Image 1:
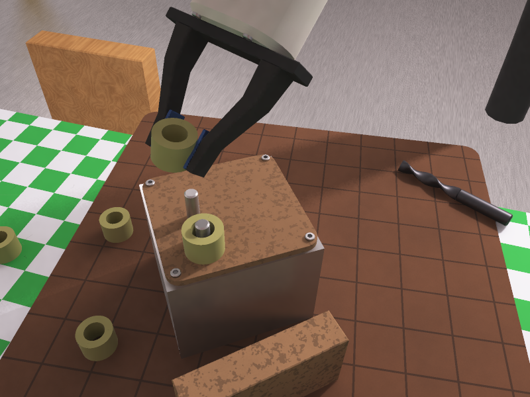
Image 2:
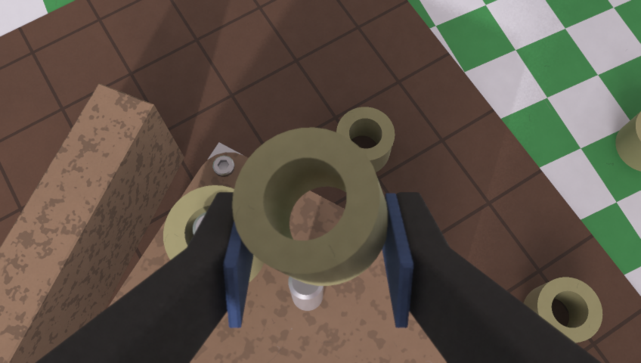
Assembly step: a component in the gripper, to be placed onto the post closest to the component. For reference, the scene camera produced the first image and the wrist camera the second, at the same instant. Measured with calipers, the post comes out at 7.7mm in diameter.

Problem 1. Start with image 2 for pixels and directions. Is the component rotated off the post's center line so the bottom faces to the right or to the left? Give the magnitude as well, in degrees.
11° right
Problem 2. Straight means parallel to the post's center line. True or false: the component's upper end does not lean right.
true
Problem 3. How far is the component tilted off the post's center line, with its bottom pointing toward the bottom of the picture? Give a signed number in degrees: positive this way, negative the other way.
-3
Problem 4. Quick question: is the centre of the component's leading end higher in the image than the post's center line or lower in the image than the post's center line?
Higher
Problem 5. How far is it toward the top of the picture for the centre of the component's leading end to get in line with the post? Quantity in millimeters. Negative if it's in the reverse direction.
-5.8
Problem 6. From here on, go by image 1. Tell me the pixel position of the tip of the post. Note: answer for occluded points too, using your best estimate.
[190, 192]
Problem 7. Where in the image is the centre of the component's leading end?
[172, 156]
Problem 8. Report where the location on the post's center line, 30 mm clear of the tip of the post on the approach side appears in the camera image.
[185, 150]
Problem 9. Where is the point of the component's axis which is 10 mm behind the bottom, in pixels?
[174, 143]
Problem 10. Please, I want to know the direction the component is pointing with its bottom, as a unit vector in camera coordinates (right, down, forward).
[-0.20, 0.64, 0.75]
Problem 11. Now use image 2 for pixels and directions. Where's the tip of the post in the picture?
[305, 281]
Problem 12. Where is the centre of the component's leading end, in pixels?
[324, 221]
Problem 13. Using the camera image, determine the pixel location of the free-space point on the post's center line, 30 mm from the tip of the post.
[302, 250]
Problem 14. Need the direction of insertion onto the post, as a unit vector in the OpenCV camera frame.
[0.00, 0.32, 0.95]
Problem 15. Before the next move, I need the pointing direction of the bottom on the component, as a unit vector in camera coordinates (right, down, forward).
[0.19, 0.26, 0.94]
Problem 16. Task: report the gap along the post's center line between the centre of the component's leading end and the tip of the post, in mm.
27.3
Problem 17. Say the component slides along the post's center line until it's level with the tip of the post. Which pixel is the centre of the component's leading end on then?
[323, 254]
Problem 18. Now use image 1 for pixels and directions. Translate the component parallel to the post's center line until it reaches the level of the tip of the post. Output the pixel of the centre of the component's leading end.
[178, 194]
